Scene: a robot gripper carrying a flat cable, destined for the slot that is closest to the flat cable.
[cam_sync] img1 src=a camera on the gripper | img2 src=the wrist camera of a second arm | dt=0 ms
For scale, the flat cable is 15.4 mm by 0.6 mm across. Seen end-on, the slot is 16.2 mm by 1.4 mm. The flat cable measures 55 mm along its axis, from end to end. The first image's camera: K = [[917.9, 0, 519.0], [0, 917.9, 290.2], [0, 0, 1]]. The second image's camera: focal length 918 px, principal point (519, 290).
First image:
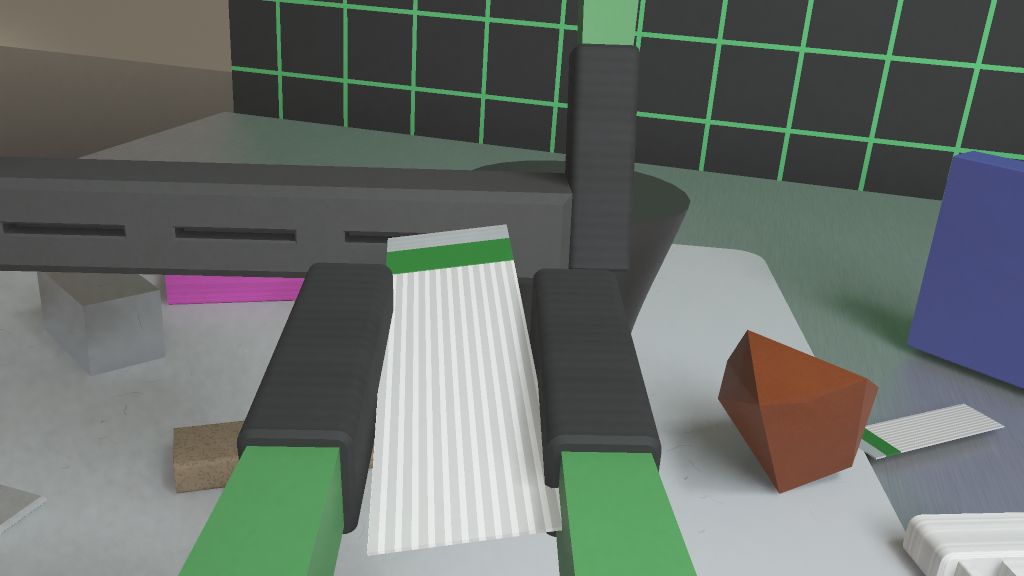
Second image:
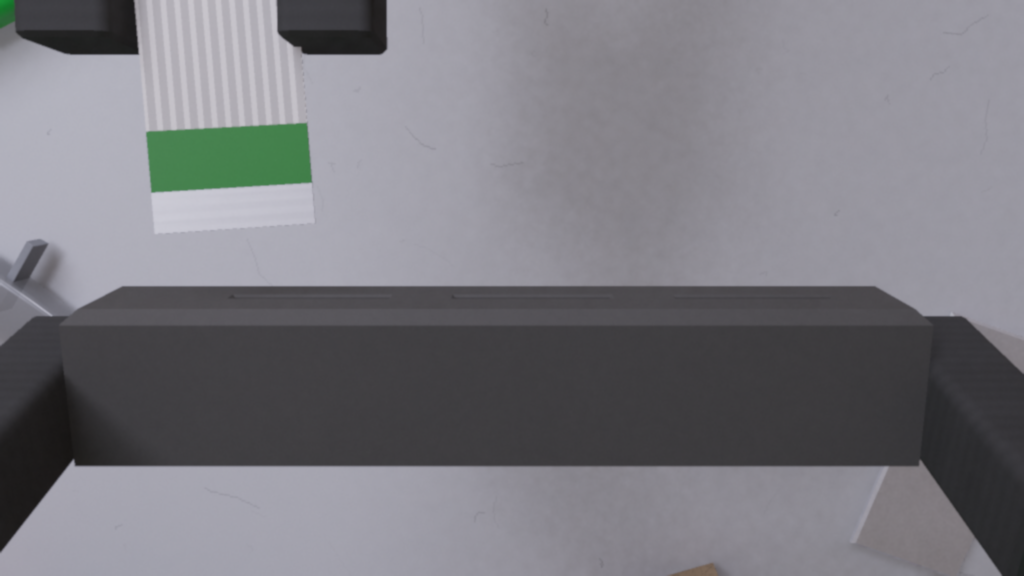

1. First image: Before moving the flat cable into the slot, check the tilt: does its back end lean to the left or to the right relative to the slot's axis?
right
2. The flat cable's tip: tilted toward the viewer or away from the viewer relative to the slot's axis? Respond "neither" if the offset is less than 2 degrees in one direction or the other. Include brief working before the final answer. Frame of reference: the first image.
Tip at (447, 233)
50 mm back along its center line: (464, 495)
If it were straight, that would be at (418, 398)
The difference has a component of 90.1 px away from the viewer
At about 11.27 px/mm, that's 90.1 / 11.27 = 8.0 mm
Its back end leans asin(8.0 / 50) = 9° that way, so its tip points toward the viewer
=> toward
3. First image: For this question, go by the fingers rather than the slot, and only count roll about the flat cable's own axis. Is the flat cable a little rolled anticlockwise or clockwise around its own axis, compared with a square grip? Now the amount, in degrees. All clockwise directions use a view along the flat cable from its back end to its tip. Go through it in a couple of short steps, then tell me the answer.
Across its tip, its midline runs from (388, 240) to (506, 226)
Square in the fingers, that would run from (388, 233) to (506, 233)
So it's rolled about 7° anticlockwise
=> 7 degrees anticlockwise
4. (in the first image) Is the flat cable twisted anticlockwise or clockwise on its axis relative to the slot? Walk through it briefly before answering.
Across its tip, its midline runs from (388, 240) to (506, 226)
Matched to the slot, that would run from (388, 233) to (506, 233)
So it's rolled about 8° anticlockwise
=> anticlockwise
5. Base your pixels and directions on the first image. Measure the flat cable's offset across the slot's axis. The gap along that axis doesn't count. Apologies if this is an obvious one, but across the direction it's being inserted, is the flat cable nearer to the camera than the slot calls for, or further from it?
nearer
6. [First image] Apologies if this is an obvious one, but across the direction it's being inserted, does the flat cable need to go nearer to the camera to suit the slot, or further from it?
further
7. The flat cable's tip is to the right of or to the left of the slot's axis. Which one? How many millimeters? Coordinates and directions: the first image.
5.4 mm right
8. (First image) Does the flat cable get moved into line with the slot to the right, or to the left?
left
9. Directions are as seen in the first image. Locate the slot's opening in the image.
(403, 239)
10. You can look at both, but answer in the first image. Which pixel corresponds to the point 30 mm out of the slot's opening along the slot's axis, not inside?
(378, 313)
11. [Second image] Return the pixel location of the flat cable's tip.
(236, 228)
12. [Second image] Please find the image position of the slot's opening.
(310, 296)
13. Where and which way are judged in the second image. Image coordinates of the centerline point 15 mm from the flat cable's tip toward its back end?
(223, 76)
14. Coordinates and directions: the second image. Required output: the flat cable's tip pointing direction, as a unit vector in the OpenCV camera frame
[0.07, 1.00, 0.04]
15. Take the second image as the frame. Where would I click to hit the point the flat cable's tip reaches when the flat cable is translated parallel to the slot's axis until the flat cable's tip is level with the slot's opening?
(241, 303)
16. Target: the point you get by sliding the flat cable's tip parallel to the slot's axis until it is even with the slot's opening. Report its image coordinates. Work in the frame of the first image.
(450, 219)
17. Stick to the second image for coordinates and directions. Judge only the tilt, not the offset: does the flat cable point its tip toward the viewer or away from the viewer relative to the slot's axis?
toward
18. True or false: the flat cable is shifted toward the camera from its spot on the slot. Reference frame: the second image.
True
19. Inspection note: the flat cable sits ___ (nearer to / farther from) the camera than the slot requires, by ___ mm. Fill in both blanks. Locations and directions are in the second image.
Nearer to, 1.3 mm
